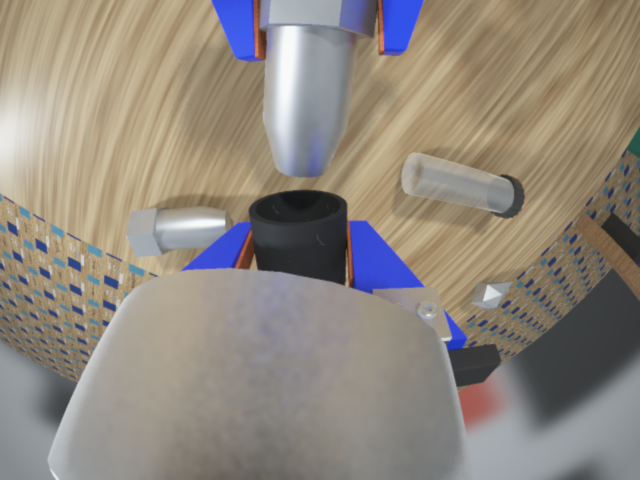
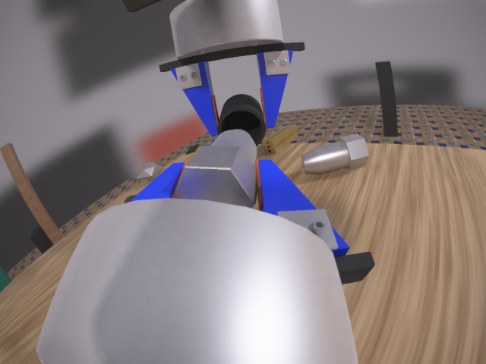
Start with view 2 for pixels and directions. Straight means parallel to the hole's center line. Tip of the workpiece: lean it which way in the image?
Left
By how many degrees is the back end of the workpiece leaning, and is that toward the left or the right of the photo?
9°, toward the left.
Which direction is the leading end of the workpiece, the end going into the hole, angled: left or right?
right
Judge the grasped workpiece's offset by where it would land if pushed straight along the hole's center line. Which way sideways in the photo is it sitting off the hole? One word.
left
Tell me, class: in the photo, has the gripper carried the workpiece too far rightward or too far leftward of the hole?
It has carried it too far leftward.
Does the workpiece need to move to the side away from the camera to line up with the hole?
No
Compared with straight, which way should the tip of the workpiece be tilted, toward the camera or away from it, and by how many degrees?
Toward the camera, 6°
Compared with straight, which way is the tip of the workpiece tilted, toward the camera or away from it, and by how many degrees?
Away from the camera, 6°
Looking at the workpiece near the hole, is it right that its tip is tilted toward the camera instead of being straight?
No
